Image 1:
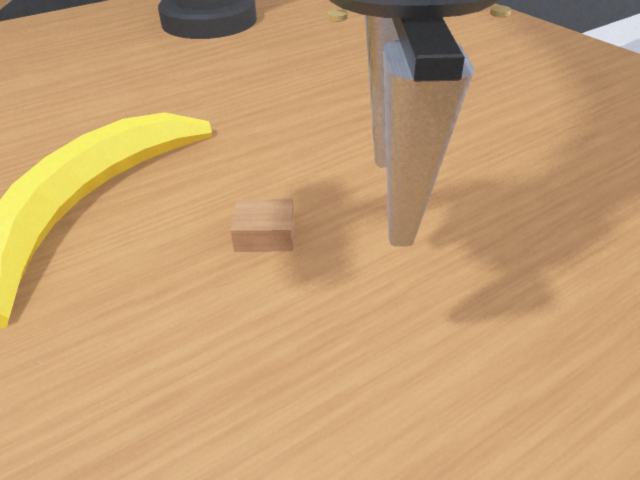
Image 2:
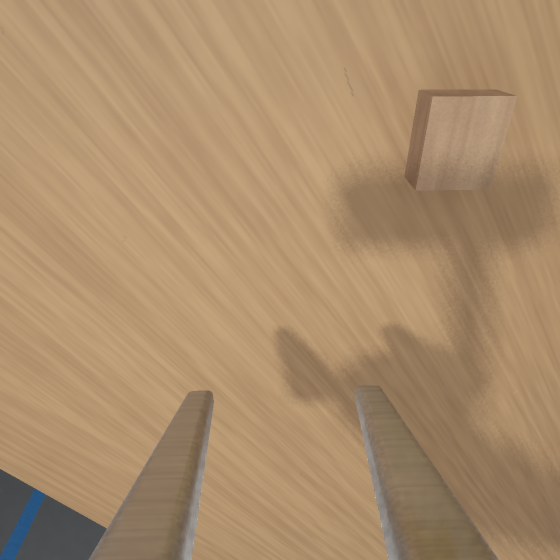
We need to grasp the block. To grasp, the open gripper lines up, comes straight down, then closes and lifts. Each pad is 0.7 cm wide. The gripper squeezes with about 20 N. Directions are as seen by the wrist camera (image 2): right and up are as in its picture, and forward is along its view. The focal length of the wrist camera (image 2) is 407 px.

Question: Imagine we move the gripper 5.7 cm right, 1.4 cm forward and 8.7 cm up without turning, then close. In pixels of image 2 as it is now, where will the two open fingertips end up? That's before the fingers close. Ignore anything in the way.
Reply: (400, 108) and (527, 104)

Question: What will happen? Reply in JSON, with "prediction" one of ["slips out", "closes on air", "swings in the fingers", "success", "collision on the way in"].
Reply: {"prediction": "success"}

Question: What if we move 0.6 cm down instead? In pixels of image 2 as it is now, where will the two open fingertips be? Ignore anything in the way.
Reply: (213, 418) and (355, 414)
